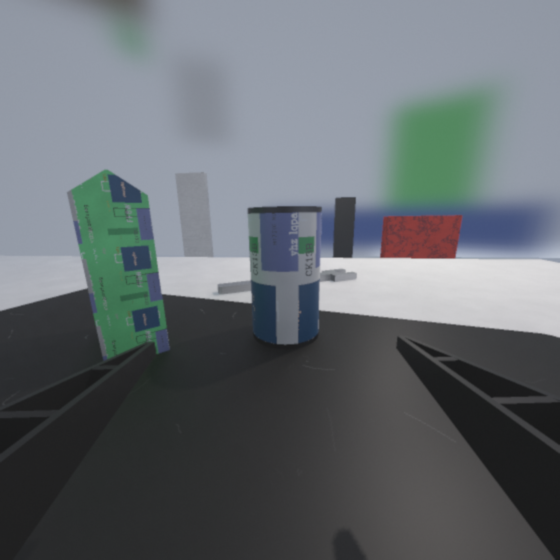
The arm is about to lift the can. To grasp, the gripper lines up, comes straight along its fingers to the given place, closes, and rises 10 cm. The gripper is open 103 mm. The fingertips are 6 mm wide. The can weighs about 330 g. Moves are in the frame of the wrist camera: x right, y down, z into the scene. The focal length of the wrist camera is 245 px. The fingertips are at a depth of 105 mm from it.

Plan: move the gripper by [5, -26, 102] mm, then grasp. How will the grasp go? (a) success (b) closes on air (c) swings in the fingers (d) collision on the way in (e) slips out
e

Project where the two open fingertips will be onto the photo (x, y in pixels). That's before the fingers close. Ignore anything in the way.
[223, 282] and [345, 280]
